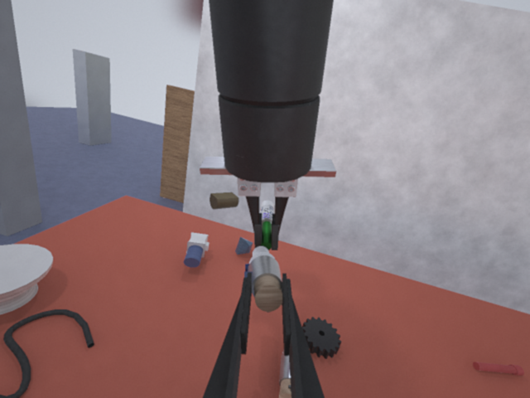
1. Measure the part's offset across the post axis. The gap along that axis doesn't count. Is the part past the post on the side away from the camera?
Yes
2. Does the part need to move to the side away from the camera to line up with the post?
No
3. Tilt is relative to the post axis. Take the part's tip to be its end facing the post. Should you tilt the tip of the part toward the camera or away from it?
toward
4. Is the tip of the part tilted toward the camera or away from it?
away
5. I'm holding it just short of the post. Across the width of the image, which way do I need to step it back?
To the right.
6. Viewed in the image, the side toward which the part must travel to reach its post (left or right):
Right
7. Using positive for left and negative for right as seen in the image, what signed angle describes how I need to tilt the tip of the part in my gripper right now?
-6°
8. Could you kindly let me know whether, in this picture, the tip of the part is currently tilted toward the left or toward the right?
The tip is tilted toward the left.
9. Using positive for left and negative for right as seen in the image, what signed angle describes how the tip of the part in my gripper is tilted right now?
6°
